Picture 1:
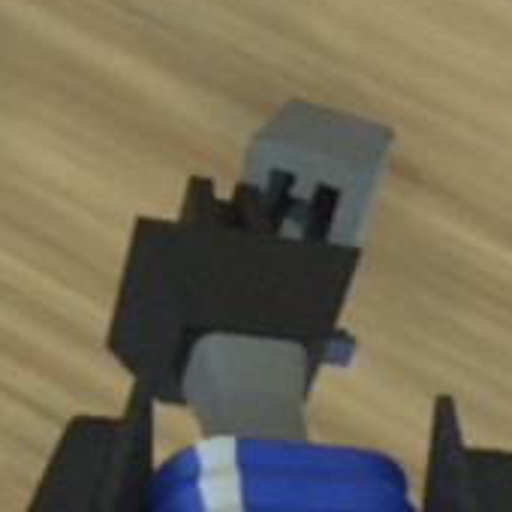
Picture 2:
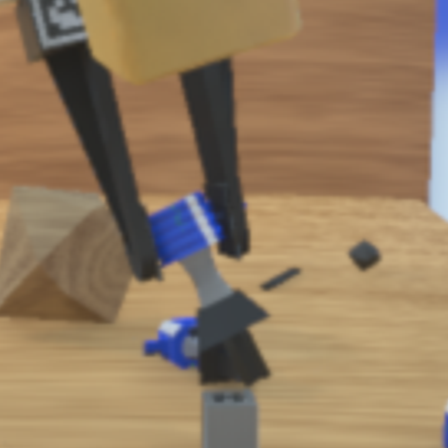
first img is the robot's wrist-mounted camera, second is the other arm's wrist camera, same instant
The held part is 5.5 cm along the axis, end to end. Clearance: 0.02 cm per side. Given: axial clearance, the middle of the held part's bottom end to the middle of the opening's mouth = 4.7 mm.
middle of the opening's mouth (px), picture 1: (296, 211)
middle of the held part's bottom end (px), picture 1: (216, 208)
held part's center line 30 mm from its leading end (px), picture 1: (250, 410)
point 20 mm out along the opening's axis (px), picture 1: (249, 285)
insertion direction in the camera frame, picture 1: [0.31, -0.29, 0.90]
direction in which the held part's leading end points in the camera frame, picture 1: [-0.09, -0.52, 0.85]
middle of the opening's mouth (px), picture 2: (228, 397)
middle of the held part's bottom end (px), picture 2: (258, 380)
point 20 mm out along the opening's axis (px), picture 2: (228, 328)
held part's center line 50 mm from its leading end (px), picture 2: (177, 222)
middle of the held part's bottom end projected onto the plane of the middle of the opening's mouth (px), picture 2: (258, 395)
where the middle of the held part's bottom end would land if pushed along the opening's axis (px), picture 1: (228, 194)
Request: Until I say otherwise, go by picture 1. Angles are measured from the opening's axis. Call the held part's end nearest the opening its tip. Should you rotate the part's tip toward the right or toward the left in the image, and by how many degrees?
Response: Toward the right, 23°
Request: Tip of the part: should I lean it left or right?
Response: Right.
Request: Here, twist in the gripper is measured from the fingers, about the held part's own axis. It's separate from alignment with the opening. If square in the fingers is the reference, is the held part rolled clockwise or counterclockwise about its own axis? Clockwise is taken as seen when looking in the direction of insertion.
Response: clockwise
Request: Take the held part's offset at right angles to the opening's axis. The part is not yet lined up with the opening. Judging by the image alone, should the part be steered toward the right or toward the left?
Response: Toward the right
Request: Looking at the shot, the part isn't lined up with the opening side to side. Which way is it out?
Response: Left
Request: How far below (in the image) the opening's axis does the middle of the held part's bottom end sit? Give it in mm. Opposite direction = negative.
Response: -1.1
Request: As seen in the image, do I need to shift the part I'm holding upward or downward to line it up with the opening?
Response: downward
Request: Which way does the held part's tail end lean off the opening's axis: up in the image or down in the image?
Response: down
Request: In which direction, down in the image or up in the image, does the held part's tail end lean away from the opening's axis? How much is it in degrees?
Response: down, 13 deg
